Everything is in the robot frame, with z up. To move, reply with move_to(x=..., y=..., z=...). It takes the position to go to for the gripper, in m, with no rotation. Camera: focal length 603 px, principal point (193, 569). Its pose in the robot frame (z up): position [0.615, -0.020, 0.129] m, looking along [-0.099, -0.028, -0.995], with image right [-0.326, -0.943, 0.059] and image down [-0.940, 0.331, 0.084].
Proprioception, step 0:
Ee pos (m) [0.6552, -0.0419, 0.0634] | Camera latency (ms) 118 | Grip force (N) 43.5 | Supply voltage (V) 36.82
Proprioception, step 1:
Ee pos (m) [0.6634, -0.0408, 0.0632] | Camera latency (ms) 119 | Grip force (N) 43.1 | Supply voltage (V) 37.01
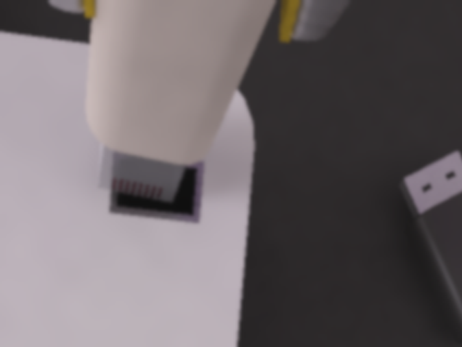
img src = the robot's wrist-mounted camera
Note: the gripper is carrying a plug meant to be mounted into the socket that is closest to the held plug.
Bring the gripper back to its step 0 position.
move_to(x=0.6552, y=-0.0419, z=0.0634)
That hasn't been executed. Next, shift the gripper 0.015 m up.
move_to(x=0.6634, y=-0.0408, z=0.0782)
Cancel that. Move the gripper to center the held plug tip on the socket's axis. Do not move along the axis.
move_to(x=0.6610, y=-0.0434, z=0.0632)
